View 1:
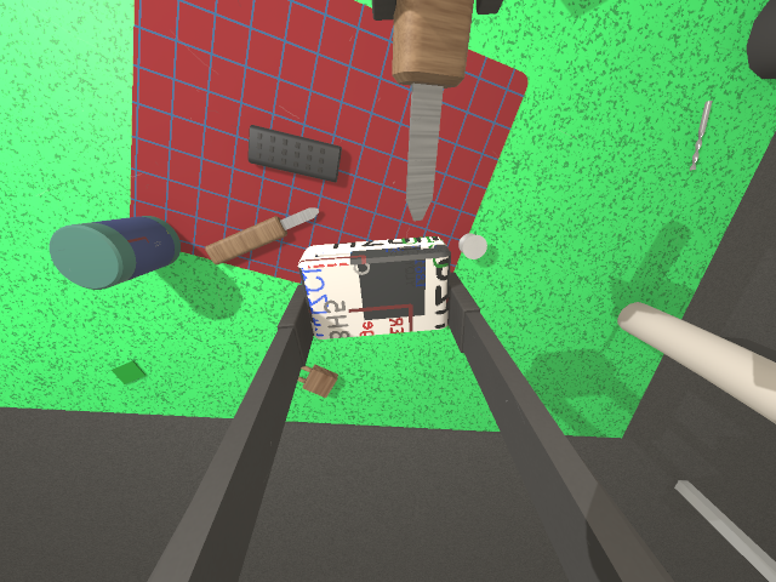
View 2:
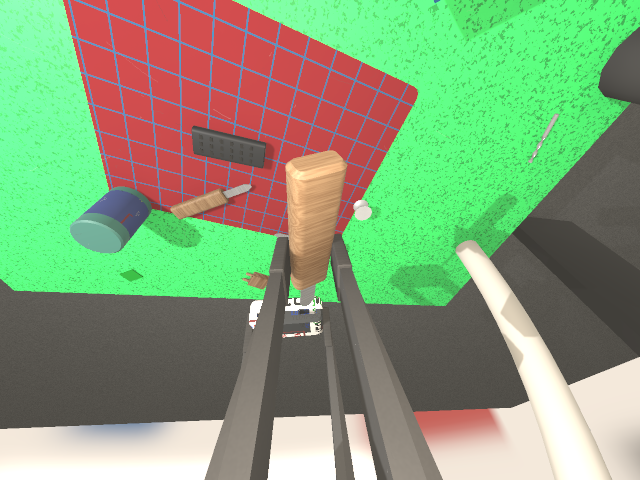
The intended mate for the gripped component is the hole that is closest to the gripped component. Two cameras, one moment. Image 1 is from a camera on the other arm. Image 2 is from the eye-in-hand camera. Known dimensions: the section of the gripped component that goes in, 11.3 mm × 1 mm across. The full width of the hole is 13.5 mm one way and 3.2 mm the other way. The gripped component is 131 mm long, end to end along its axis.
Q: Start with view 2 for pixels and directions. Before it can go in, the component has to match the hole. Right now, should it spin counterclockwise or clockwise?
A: clockwise

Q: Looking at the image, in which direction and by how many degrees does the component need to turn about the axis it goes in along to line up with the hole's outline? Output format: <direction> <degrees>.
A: clockwise 24

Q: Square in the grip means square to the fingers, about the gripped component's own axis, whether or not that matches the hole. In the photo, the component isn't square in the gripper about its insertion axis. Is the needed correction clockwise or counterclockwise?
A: Clockwise

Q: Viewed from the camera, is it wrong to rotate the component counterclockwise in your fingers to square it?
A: Yes

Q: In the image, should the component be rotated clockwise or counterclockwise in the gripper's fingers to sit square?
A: clockwise

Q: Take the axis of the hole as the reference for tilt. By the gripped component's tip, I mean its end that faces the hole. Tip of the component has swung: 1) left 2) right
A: 1

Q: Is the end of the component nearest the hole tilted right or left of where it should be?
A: left
